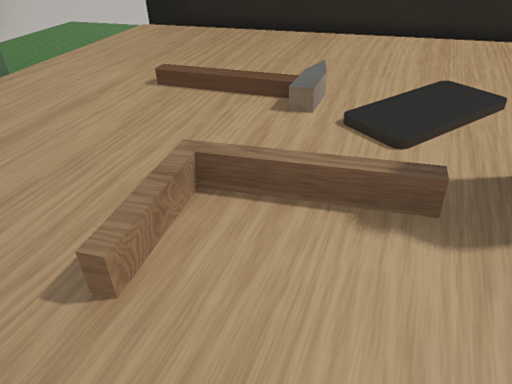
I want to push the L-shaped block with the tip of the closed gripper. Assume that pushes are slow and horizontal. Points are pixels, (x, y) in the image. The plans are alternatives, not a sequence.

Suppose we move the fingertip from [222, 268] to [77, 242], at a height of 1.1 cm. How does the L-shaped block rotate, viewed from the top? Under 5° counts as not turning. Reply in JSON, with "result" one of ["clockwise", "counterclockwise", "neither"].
{"result": "clockwise"}

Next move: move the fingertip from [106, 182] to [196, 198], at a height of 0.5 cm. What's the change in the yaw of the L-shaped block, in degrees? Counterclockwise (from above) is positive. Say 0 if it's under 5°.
0

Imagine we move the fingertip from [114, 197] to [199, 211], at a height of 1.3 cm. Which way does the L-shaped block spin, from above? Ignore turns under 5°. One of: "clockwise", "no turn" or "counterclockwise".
counterclockwise

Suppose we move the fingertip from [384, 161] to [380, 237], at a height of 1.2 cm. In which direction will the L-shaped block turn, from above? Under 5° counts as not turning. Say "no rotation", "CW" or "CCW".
CW

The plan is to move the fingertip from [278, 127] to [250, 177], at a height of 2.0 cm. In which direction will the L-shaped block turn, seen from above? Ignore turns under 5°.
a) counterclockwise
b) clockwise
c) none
c

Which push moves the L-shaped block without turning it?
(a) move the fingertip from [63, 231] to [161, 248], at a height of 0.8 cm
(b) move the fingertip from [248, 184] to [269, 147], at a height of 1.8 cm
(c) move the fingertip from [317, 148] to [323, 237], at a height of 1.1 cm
(b)

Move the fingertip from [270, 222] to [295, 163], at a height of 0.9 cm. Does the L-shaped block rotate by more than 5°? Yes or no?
Yes

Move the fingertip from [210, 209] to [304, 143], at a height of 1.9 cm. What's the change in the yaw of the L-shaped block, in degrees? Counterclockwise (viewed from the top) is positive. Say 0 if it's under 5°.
0

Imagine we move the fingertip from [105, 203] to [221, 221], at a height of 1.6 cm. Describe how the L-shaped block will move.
It slides, and turns counterclockwise by about 20° (seen from above).

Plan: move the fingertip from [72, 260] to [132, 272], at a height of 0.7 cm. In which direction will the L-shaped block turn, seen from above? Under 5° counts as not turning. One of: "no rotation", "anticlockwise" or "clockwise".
anticlockwise
